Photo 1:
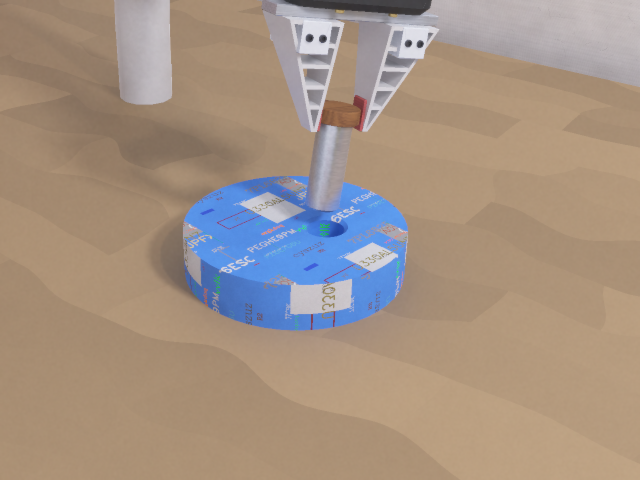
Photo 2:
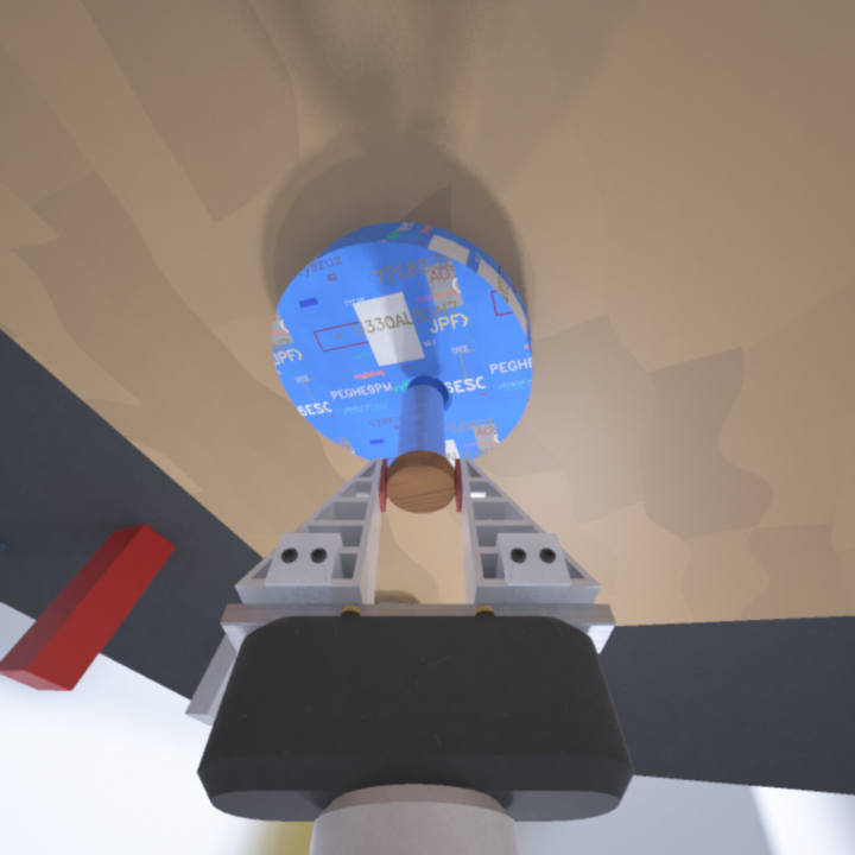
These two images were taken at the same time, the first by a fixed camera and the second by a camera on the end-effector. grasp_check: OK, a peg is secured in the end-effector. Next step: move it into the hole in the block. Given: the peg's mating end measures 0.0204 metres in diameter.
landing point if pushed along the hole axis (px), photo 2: (426, 388)
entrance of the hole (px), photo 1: (325, 226)
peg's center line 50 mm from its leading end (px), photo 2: (421, 470)
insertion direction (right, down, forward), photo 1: [-0.03, 0.87, 0.50]
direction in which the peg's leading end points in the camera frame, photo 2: [0.00, -0.60, 0.80]
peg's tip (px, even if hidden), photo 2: (422, 401)
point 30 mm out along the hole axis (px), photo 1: (327, 180)
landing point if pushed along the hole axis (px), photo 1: (321, 222)
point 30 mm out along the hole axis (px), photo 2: (416, 433)

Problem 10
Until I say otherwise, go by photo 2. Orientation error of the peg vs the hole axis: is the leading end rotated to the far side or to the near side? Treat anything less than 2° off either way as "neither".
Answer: far side

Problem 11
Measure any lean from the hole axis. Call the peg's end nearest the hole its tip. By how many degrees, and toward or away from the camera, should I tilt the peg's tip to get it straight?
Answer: 5.7 degrees, toward the camera.

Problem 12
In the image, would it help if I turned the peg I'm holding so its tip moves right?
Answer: Yes

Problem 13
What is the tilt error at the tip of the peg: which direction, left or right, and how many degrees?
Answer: Left, 8.5°

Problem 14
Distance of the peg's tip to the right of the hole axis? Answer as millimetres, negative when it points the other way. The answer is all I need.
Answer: -1

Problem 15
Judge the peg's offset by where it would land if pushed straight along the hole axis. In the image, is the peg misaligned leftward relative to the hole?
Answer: Yes
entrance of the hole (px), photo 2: (427, 395)
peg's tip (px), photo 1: (321, 206)

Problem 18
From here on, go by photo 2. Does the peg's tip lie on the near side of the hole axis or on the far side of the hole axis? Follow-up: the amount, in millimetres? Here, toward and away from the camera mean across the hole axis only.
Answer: near side, 5 mm

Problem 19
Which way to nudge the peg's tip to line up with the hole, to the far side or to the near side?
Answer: far side

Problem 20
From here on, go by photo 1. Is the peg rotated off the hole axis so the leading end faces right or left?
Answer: left

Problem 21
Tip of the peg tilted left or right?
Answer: Left
